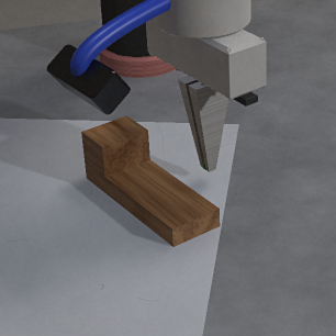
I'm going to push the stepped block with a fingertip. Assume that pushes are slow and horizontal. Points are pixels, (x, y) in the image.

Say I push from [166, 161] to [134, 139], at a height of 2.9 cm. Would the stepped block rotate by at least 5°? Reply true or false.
true
